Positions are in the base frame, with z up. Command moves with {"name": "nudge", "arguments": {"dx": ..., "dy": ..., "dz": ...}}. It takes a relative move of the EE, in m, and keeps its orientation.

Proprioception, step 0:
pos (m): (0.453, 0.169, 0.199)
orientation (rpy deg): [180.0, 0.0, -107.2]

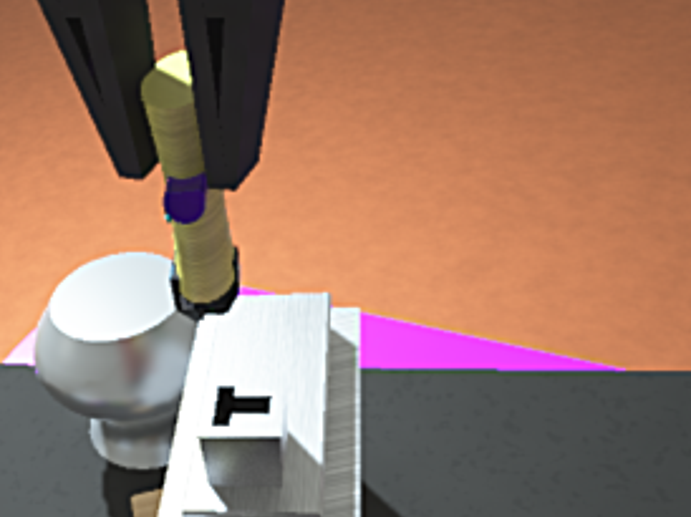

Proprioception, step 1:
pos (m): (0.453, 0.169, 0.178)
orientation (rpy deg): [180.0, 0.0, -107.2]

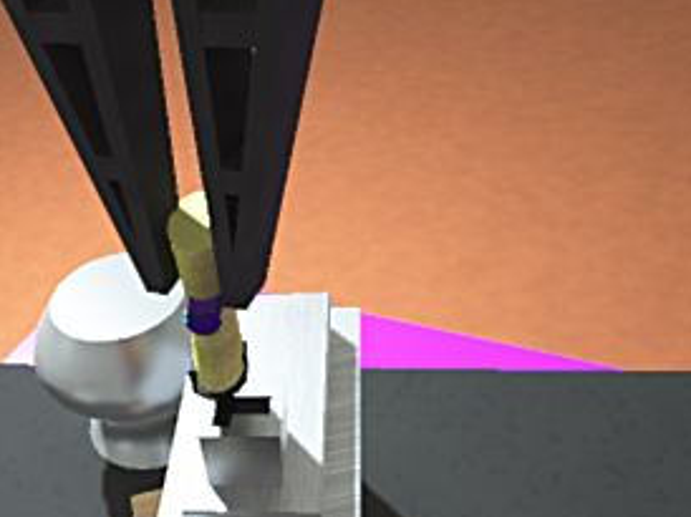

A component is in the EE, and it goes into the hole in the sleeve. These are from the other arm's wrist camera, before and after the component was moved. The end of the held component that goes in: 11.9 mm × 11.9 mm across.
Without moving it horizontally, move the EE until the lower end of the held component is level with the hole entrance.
{"name": "nudge", "arguments": {"dx": 0.000, "dy": 0.000, "dz": -0.003}}
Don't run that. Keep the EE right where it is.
{"name": "nudge", "arguments": {"dx": 0.000, "dy": 0.000, "dz": 0.000}}
